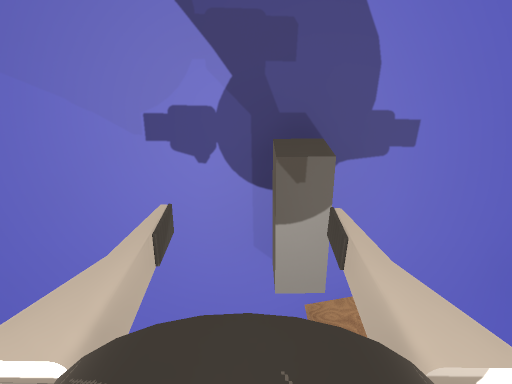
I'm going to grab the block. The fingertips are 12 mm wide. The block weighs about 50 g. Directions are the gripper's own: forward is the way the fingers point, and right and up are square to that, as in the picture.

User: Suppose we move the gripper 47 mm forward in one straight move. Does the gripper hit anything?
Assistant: Yes

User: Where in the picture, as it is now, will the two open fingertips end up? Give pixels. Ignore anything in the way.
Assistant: (193, 173) and (310, 176)

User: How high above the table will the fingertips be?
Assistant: 9 mm

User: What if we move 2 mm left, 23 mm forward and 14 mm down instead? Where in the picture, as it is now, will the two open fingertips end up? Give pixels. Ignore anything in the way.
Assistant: (182, 222) and (310, 224)

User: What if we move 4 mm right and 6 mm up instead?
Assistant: (183, 204) and (341, 207)
